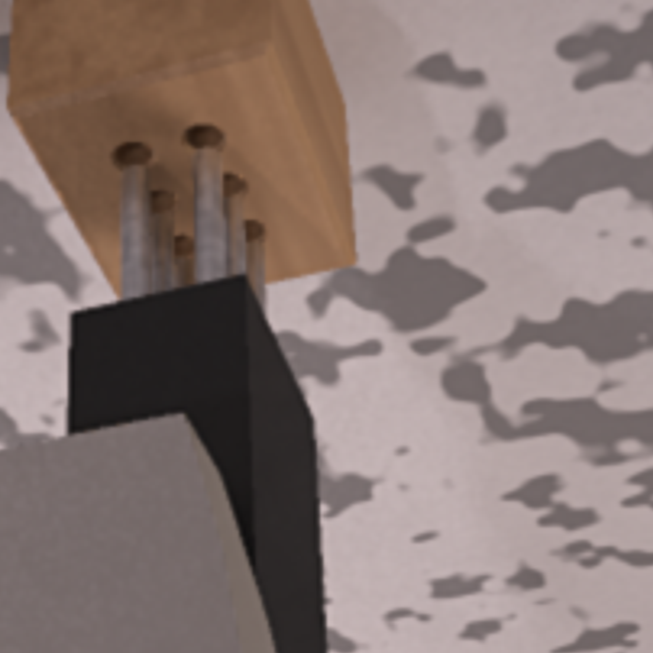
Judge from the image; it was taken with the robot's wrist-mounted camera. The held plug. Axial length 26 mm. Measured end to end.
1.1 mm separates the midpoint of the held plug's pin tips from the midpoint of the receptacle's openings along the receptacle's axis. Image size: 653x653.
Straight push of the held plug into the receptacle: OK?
Yes. It's lined up and straight, so slide it straight in.

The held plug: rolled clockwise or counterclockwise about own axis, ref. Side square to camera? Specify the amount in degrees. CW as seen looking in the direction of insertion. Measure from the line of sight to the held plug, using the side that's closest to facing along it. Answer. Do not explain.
17 deg counterclockwise
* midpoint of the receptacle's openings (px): (191, 196)
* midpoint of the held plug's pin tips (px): (195, 214)
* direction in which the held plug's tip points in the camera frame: [0.00, -0.87, 0.49]
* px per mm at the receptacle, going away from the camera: 14.0
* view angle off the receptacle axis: 48 deg
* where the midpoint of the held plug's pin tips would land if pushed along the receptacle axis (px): (194, 196)
